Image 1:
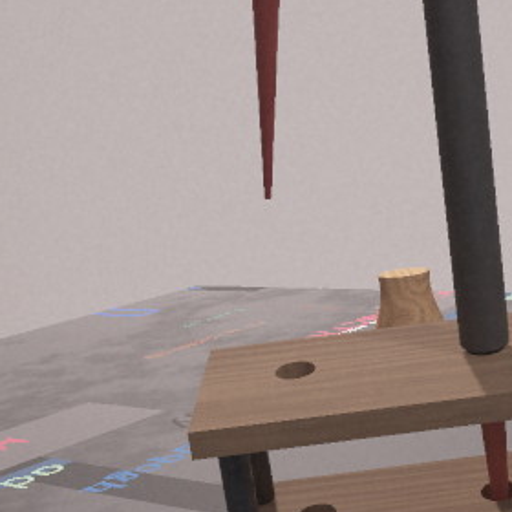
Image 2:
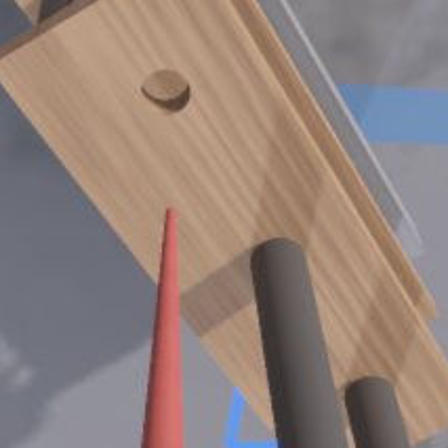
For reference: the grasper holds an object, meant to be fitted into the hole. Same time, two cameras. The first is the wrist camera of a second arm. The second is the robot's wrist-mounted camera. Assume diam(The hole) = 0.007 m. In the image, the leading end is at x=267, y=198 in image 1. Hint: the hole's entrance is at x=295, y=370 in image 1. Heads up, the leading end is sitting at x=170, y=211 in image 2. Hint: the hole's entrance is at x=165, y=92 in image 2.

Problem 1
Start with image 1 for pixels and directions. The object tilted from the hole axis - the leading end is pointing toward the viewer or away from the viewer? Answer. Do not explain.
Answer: away
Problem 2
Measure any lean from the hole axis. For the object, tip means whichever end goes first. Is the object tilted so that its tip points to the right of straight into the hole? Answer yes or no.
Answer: no
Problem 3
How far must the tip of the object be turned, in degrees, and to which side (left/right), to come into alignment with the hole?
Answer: 7 degrees, right
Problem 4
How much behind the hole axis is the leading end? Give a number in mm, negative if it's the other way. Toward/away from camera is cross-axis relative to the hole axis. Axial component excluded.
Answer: 0.0
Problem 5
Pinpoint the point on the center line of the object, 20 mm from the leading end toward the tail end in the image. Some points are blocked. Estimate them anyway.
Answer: x=266, y=83
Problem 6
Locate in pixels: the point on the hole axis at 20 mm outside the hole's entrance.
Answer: x=278, y=261
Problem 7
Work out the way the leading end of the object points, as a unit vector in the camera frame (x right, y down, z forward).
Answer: [-0.06, 0.91, 0.42]
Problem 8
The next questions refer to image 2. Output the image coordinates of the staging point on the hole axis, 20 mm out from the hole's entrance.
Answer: x=169, y=164
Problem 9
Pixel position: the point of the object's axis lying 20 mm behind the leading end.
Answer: x=166, y=345
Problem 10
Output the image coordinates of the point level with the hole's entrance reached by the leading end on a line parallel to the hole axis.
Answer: x=164, y=91
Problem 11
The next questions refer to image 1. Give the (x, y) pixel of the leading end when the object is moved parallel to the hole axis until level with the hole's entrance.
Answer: x=294, y=370
